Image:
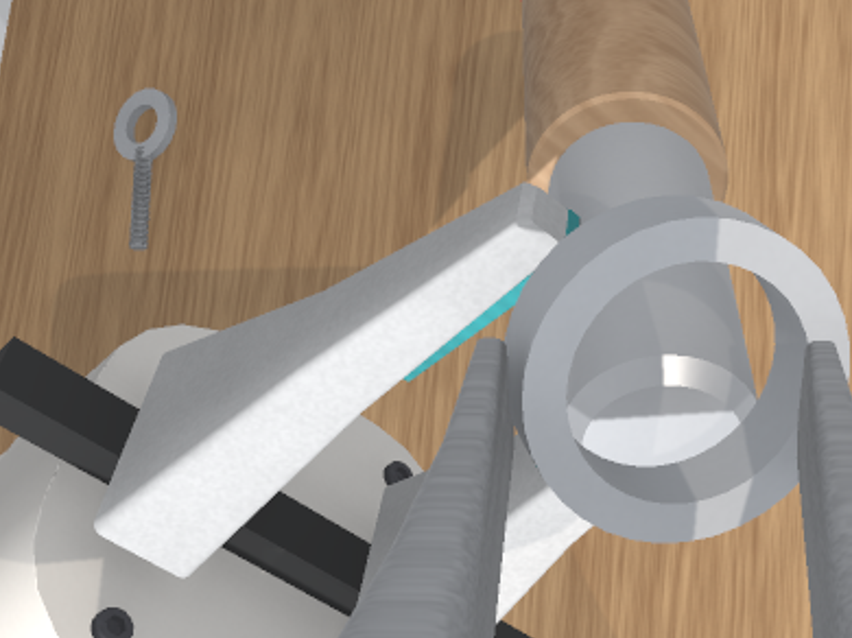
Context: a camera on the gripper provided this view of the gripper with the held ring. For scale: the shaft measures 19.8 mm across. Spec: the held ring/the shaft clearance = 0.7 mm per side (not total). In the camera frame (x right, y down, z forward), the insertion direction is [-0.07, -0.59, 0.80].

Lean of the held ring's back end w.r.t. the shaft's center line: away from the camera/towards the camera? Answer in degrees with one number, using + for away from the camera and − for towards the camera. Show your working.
Leading end at (661, 353)
10 mm back along its center line: (700, 395)
If it were straight, that would be at (672, 430)
The difference has a component of 24.9 px towards the camera
At about 9.36 px/mm, that's 24.9 / 9.36 = 2.7 mm
Its back end leans asin(2.7 / 10) = 16° that way, so its leading end points away from the camera
So: -16
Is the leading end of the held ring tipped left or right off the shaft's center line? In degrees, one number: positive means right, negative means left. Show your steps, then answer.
Leading end at (661, 353)
10 mm back along its center line: (700, 395)
If it were straight, that would be at (672, 430)
The difference has a component of 32.4 px right
At about 12.39 px/mm, that's 32.4 / 12.39 = 2.6 mm
Its back end leans asin(2.6 / 10) = 15° that way, so its leading end points left
So: -15
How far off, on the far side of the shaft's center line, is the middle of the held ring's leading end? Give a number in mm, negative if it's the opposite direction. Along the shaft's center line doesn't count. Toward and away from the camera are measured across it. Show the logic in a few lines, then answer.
Leading end at (661, 353), shaft at (663, 448)
Gap along the axis ≈ 5.3 mm
Pushed straight on, it lands at (656, 317)
Its miss has a component of 131.1 px towards the camera
Scale that way ≈ 8.27 px/mm
Offset = 131.1 / 8.27 = 15.9 mm
So: -15.9
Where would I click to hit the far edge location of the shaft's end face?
(671, 506)
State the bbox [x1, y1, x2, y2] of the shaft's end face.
[581, 385, 744, 507]
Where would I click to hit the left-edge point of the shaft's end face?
(582, 459)
